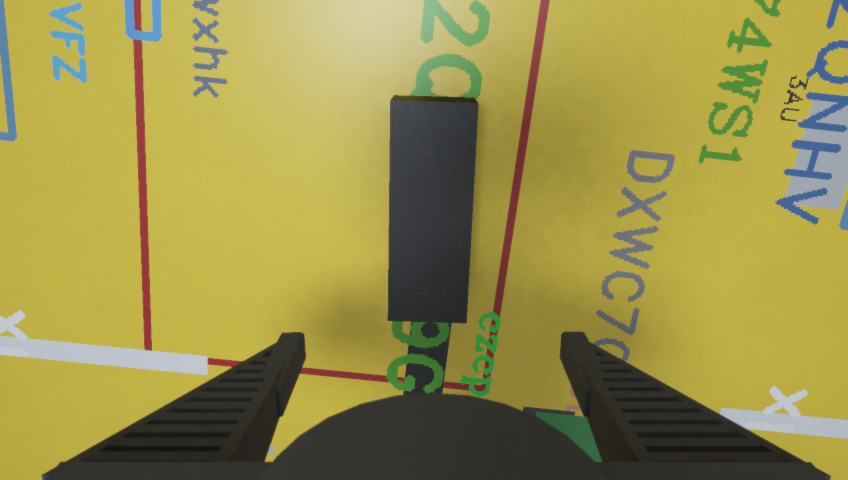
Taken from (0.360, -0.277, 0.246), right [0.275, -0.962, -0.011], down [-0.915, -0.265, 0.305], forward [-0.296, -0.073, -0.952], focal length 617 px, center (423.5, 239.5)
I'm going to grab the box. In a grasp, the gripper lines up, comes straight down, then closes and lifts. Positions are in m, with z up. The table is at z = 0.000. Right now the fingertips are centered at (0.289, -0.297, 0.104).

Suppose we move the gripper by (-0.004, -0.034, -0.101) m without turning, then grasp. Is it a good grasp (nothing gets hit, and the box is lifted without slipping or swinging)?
No

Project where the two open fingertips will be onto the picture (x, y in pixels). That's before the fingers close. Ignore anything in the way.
(429, 261) and (585, 261)

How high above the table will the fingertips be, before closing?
0.004 m

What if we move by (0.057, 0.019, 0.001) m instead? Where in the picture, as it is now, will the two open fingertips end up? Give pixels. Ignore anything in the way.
(276, 105) and (566, 103)

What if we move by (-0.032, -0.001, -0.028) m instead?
(303, 391) and (509, 391)
